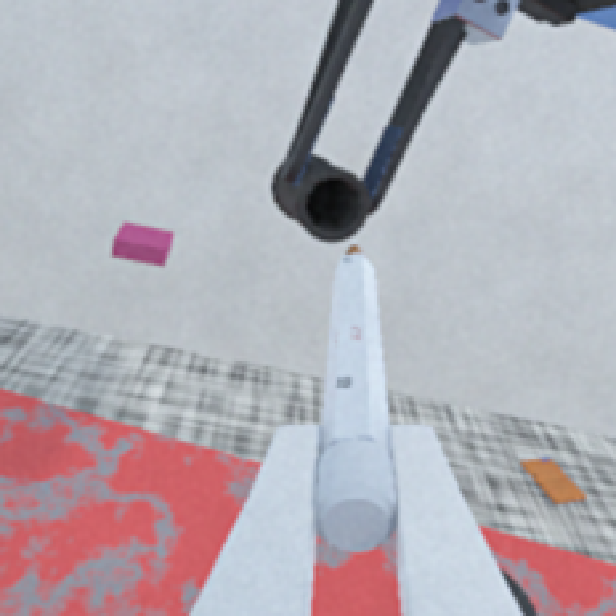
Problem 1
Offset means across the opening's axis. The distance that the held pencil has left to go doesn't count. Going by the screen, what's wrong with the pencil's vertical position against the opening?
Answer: It's low
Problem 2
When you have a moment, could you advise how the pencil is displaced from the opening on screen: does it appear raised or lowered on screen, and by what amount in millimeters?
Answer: Lowered, 6.3 mm
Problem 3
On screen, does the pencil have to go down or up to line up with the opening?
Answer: Up
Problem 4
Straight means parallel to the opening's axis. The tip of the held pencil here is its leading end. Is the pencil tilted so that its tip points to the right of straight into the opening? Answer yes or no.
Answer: yes
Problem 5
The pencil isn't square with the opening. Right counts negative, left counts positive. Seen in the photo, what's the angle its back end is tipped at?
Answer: 15°
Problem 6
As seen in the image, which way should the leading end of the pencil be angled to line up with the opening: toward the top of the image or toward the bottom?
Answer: bottom
